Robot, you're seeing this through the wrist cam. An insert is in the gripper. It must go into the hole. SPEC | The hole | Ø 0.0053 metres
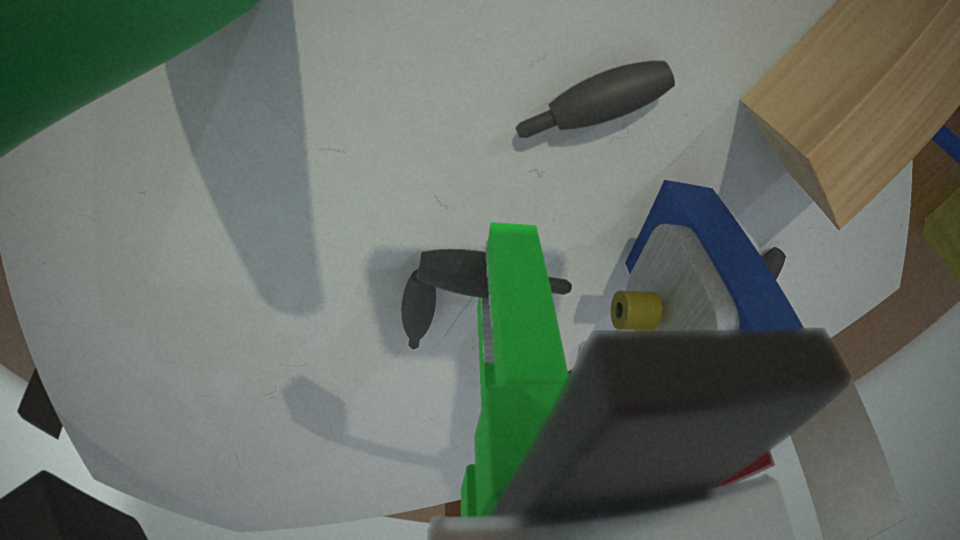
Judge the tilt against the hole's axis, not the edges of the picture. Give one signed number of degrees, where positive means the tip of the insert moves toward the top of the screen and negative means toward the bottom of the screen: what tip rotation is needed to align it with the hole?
6

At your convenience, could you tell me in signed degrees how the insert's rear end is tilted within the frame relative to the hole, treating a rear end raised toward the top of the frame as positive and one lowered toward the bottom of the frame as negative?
+6°

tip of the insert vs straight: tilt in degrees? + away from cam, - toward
+3°

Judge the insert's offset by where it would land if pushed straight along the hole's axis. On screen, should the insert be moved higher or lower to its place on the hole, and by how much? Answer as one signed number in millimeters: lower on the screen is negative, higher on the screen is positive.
-6.6 mm

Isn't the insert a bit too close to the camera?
No
